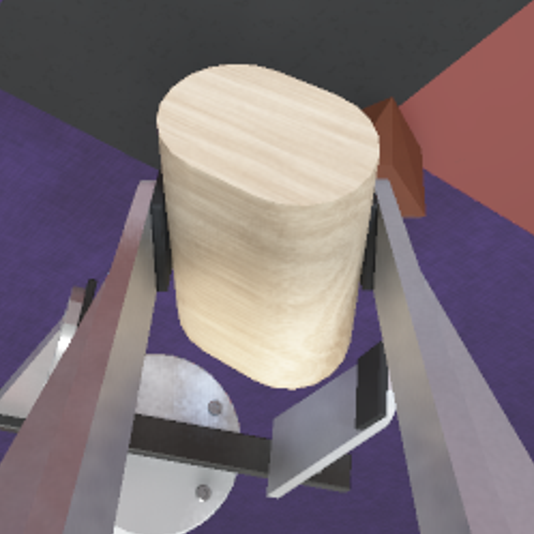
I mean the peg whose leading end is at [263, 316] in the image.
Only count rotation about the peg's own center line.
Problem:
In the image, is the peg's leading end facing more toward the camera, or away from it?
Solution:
Away
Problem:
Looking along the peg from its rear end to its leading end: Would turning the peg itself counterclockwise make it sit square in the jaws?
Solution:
Yes
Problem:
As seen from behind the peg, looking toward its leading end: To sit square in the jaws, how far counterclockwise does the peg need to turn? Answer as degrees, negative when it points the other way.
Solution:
32
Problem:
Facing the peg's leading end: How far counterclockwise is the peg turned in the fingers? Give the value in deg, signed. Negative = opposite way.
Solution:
32
